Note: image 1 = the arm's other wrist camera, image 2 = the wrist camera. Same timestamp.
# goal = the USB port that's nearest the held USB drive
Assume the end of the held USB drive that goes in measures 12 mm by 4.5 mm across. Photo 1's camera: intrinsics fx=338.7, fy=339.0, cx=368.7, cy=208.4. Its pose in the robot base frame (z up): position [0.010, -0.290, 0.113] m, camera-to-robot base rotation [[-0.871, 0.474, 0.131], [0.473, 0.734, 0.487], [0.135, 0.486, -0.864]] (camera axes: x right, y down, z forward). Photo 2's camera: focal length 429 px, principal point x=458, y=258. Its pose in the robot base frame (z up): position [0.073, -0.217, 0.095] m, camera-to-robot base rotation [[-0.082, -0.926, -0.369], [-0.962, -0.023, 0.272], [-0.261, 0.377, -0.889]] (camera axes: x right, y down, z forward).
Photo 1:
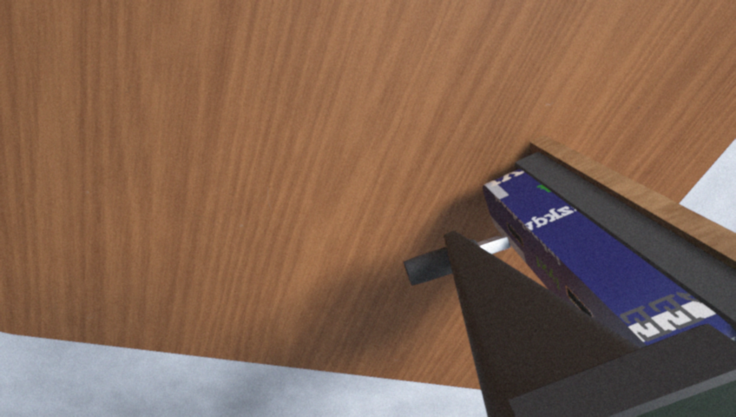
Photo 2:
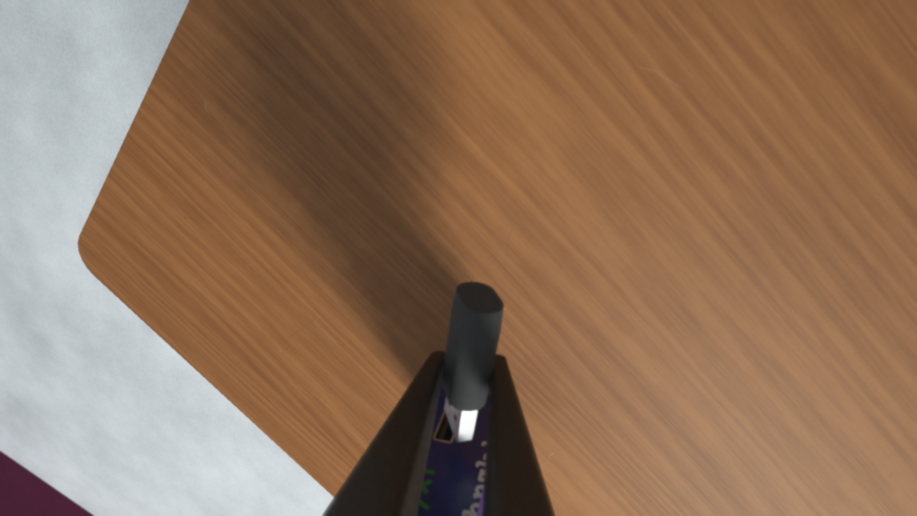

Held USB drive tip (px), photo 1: x=503, y=241
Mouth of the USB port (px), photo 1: x=514, y=234
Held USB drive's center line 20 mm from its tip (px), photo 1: x=457, y=256
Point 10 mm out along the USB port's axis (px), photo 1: x=493, y=243
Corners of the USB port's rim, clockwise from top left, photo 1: x=506, y=222, x=521, y=237, x=523, y=246, x=509, y=230
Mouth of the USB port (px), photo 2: x=448, y=424
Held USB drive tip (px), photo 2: x=457, y=424
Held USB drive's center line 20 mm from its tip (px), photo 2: x=467, y=368
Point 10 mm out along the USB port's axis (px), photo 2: x=447, y=398
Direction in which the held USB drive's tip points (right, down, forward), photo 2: [-0.12, 0.89, 0.44]
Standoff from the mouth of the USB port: 7.4 mm
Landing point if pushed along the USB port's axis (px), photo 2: x=457, y=444
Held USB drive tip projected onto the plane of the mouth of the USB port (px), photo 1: x=520, y=234
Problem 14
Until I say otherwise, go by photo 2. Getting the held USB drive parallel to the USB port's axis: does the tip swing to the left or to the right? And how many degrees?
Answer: 7° right
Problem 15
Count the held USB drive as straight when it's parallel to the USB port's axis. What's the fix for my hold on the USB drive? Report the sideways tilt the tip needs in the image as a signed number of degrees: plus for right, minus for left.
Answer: 7°
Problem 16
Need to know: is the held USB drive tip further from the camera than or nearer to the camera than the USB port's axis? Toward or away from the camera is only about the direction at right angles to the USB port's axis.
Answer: Nearer
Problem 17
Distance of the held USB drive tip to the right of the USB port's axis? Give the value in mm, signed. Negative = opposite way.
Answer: 2.7
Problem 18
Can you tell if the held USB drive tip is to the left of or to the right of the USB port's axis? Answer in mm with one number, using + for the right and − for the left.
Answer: 2.7
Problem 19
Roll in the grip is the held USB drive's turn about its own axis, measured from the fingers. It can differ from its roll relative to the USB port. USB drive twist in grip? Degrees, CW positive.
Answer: -24°
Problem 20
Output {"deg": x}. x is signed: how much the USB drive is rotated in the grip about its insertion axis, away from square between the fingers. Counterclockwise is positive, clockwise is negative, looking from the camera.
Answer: {"deg": 24}
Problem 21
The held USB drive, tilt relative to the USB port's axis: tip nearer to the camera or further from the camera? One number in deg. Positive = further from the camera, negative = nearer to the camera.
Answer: 4
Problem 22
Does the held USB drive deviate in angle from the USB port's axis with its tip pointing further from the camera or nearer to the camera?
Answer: Further
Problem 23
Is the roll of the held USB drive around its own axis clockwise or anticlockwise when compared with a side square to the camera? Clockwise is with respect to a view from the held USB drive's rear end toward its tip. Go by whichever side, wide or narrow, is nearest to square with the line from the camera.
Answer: Anticlockwise
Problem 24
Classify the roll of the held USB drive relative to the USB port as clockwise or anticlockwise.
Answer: Anticlockwise
